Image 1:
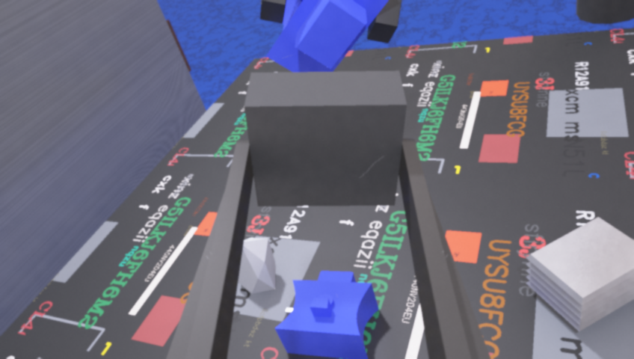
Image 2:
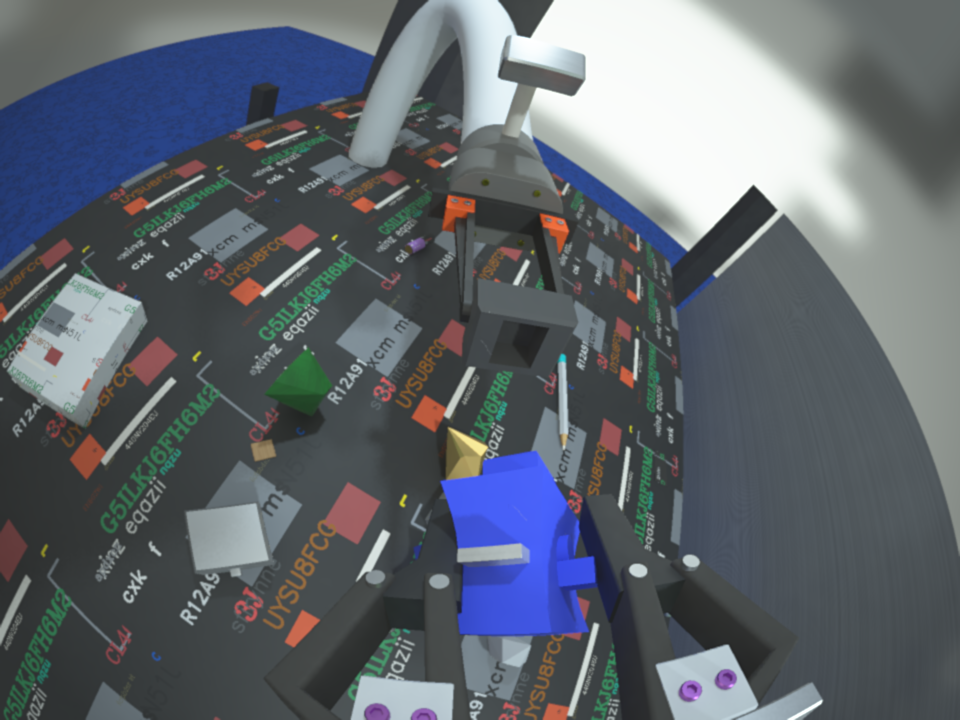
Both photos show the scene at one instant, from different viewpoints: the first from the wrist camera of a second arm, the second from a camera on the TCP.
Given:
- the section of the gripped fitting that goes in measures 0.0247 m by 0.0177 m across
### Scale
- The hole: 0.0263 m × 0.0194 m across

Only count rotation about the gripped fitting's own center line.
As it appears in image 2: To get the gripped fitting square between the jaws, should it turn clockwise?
yes
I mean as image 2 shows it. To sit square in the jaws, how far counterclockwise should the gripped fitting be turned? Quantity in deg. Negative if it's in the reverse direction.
-23
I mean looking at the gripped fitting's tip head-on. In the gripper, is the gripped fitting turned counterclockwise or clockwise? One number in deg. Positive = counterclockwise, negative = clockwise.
-23
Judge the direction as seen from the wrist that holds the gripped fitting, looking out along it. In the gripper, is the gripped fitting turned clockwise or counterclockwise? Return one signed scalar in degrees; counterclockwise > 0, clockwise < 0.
23
